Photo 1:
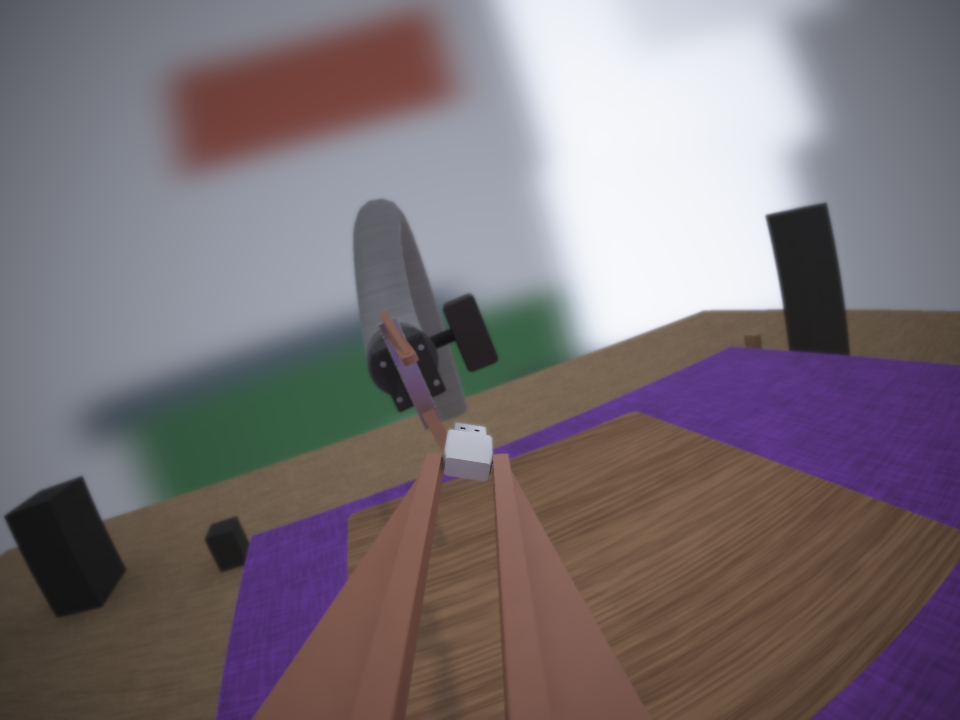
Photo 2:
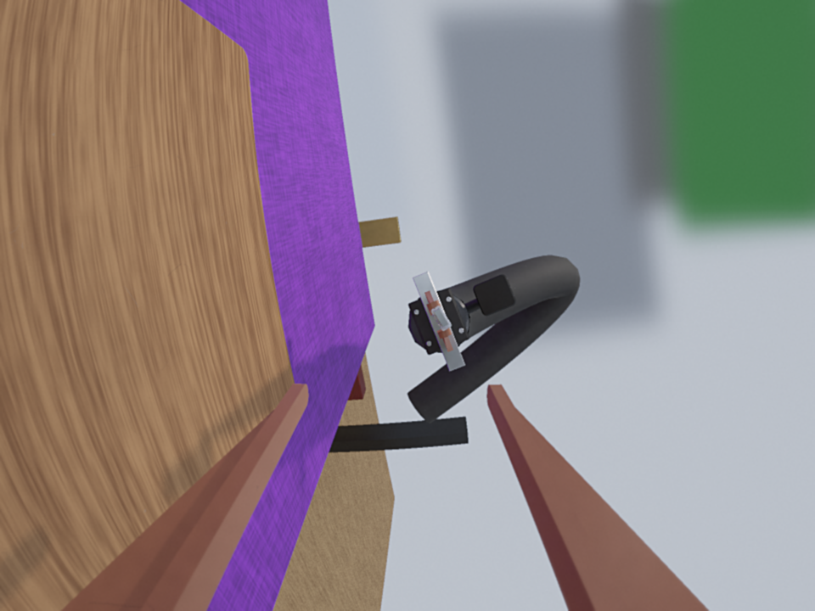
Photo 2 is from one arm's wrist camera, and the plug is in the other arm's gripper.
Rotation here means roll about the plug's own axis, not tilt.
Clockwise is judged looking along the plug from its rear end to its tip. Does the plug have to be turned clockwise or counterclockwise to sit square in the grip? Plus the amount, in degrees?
10° counterclockwise
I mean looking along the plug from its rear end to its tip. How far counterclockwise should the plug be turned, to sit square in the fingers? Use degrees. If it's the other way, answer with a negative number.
+10
